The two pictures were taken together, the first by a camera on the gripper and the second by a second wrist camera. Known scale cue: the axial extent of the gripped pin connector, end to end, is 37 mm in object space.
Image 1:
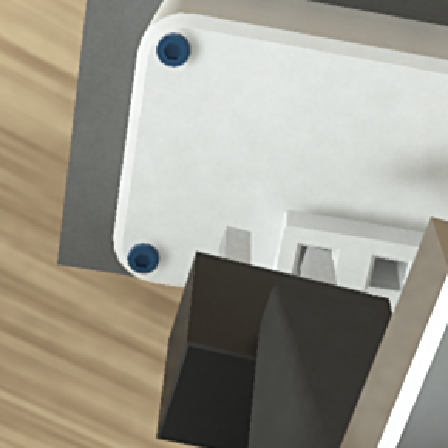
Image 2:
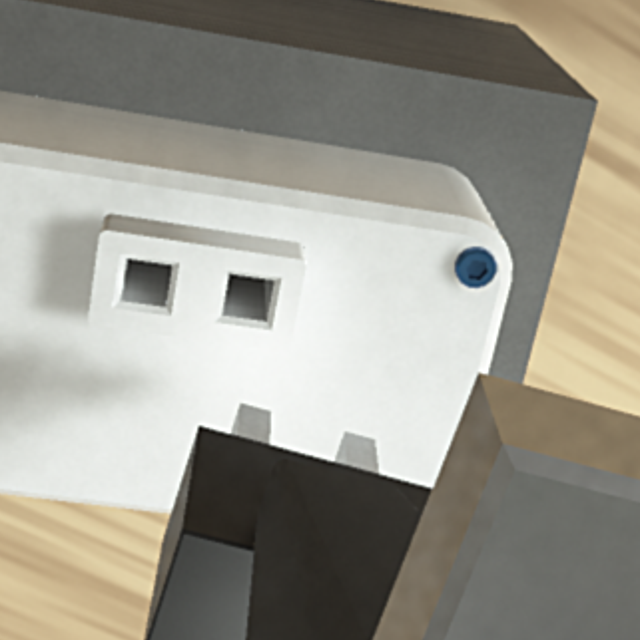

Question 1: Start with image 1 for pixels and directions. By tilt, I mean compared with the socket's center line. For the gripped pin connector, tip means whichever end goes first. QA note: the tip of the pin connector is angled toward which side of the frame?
Left
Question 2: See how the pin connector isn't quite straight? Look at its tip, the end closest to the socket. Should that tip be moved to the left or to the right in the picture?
Right
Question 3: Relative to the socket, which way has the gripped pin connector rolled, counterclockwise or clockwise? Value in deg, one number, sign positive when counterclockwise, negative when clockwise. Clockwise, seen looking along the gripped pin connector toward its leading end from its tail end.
-7
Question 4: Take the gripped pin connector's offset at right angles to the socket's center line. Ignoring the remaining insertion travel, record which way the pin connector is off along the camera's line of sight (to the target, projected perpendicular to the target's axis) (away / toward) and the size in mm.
Toward, 11.6 mm
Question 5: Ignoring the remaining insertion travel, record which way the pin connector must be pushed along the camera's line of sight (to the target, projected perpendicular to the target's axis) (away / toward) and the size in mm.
Away, 11.6 mm
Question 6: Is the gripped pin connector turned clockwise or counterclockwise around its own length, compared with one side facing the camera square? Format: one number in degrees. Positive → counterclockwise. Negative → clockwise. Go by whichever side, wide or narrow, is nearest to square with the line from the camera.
-19
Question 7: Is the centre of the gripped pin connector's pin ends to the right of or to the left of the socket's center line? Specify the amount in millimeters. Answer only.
Left, 11.3 mm
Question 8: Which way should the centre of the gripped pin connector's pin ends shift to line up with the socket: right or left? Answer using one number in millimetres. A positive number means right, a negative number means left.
11.3
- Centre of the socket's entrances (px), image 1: [352, 270]
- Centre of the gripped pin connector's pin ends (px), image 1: [276, 249]
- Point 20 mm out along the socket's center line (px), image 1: [358, 338]
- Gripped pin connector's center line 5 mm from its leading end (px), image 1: [276, 267]
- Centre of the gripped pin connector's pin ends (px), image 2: [303, 435]
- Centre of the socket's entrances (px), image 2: [197, 292]
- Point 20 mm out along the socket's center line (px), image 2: [192, 366]
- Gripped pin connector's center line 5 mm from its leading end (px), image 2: [303, 455]
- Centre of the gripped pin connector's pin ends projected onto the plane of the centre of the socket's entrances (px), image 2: [297, 376]
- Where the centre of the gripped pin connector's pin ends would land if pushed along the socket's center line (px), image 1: [278, 206]
